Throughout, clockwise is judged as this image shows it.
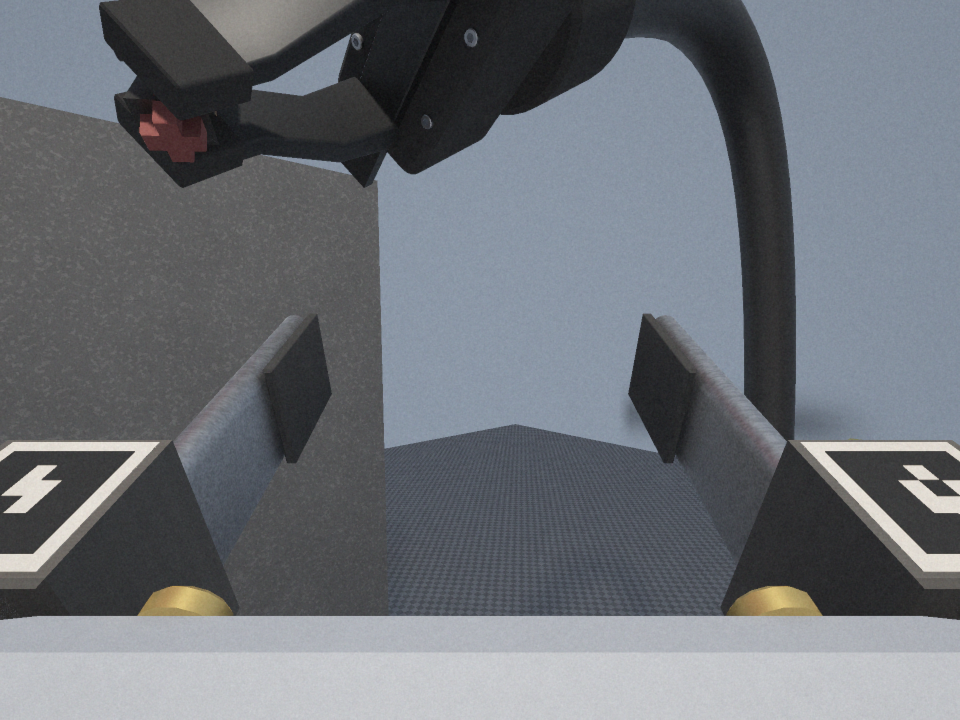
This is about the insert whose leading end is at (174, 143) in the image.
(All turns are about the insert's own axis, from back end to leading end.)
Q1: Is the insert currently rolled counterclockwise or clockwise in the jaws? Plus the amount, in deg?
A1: counterclockwise, 16 deg
